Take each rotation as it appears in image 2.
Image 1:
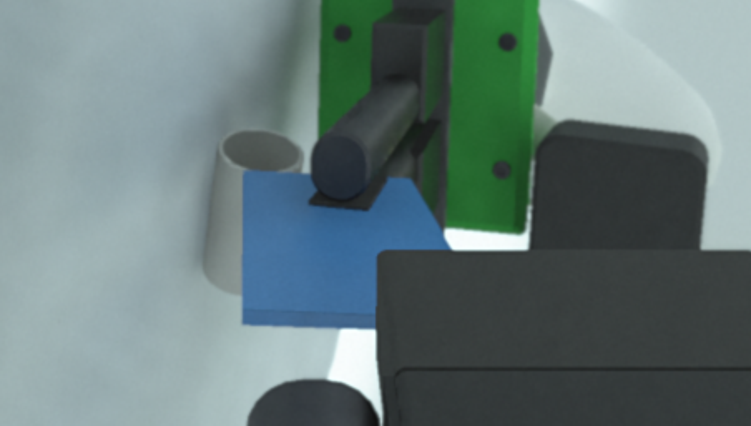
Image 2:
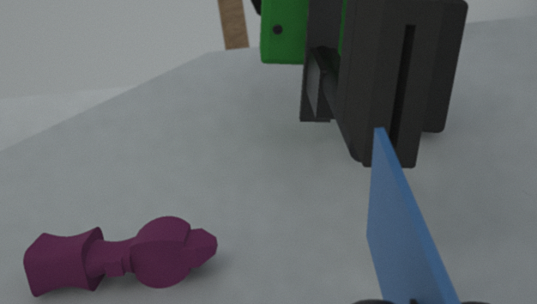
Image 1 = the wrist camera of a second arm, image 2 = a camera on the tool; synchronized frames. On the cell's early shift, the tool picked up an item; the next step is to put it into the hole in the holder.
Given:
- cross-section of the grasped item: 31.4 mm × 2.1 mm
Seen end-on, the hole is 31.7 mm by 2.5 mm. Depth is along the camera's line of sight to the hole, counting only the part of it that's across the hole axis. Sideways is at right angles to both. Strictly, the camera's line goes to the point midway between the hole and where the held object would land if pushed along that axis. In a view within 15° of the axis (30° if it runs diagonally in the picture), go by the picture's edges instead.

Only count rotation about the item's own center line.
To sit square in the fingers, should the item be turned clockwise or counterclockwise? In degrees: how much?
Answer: Clockwise, 3 degrees
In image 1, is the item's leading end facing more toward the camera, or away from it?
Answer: Toward
